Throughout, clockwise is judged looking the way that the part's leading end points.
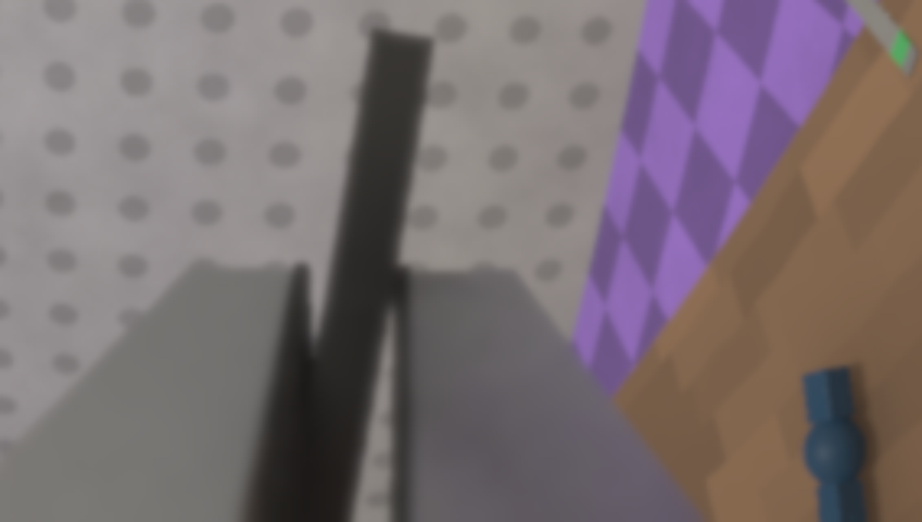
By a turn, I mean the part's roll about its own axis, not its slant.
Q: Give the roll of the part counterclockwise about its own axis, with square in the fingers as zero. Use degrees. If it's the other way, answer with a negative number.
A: -9

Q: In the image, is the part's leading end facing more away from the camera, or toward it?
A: Away

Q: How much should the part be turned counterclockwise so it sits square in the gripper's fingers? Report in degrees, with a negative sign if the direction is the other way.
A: 9
